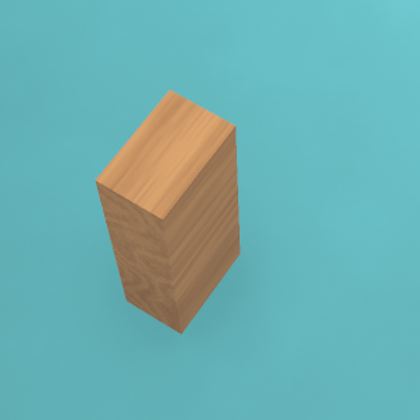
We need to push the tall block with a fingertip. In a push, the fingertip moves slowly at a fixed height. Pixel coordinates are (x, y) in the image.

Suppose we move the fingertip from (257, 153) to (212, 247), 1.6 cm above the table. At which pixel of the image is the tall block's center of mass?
(176, 221)

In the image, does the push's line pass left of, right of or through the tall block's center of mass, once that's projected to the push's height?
Right of it

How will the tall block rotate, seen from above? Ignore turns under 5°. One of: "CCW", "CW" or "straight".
CW
